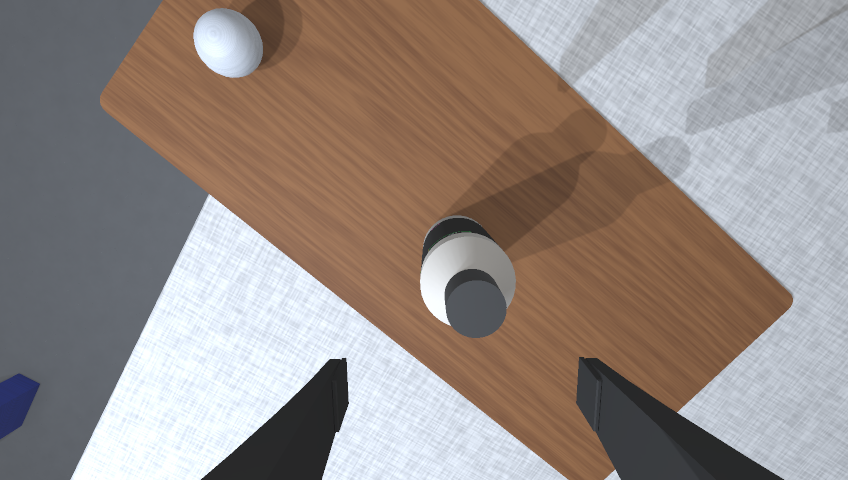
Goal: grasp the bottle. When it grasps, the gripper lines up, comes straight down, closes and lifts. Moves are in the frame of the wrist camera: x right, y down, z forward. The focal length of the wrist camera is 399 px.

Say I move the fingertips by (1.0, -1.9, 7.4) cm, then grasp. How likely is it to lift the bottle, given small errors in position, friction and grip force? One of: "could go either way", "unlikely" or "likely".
likely
